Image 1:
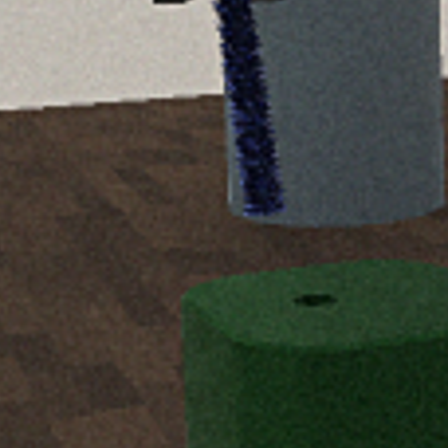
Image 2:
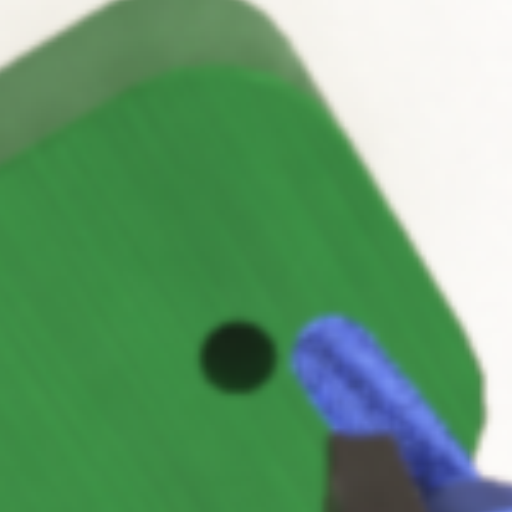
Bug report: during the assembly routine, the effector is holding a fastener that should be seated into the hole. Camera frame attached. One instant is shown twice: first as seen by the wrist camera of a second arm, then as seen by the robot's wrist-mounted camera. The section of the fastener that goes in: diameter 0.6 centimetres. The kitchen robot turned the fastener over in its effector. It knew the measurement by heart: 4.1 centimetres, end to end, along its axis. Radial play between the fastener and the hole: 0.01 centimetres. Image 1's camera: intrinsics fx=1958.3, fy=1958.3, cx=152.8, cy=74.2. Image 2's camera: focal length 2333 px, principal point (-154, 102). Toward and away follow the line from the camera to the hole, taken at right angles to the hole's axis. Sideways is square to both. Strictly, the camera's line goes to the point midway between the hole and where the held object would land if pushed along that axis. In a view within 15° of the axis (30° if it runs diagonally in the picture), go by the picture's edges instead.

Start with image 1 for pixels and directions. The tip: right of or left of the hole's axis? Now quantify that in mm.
left, 6.2 mm

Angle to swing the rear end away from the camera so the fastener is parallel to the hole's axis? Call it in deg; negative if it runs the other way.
-1

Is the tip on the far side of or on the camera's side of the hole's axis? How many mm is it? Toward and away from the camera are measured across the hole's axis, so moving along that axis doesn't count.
camera's side, 3.8 mm

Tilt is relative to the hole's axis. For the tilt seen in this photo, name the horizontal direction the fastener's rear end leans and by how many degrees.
Left, 6°

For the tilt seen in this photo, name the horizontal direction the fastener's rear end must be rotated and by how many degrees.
Right, 6°
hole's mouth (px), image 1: (314, 300)
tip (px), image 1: (265, 212)
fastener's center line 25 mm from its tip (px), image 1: (237, 29)
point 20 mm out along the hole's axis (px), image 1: (309, 156)
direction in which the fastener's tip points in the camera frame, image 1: [0.16, 0.98, 0.10]
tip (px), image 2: (331, 354)
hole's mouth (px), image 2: (238, 357)
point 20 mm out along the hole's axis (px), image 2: (264, 449)
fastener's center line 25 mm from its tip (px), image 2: (430, 484)
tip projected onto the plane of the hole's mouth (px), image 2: (309, 299)
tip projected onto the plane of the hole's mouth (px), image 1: (269, 308)

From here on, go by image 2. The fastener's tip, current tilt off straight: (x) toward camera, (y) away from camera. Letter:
x
